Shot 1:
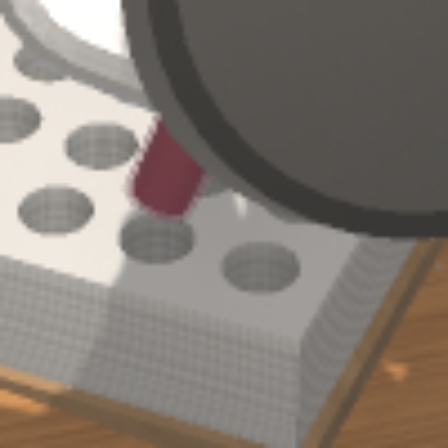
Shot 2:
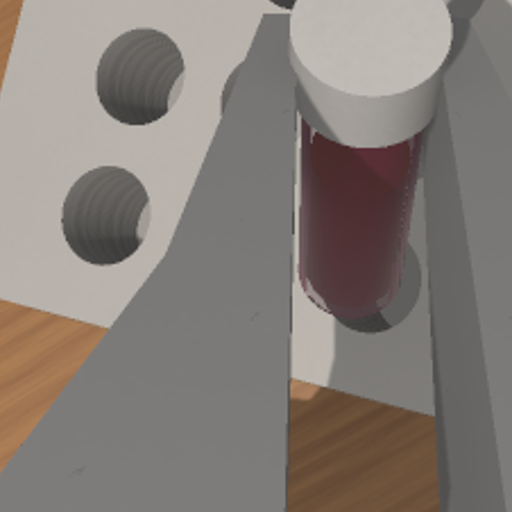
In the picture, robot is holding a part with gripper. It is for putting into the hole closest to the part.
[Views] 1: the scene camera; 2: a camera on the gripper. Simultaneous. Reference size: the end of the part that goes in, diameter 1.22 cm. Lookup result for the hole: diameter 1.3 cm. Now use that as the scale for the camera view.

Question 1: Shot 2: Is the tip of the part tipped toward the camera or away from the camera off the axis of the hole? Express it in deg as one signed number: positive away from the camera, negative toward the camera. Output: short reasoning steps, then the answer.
Tip at (350, 273)
50 mm back along its center line: (370, 30)
If it were straight, that would be at (167, 237)
The difference has a component of 129.0 px toward the camera
At about 10.34 px/mm, that's 129.0 / 10.34 = 12.5 mm
Its back end leans asin(12.5 / 50) = 14° that way, so its tip points away from the camera
Answer: 14
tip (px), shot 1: (155, 205)
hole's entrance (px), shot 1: (156, 238)
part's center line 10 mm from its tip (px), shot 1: (179, 153)
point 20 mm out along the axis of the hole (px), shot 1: (155, 146)
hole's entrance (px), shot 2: (370, 278)
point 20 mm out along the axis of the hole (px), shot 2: (314, 267)
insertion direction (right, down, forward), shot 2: [0.34, 0.17, 0.93]
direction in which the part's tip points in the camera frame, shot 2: [-0.02, 0.54, 0.84]
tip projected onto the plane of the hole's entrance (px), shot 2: (368, 277)
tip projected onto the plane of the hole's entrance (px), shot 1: (156, 237)
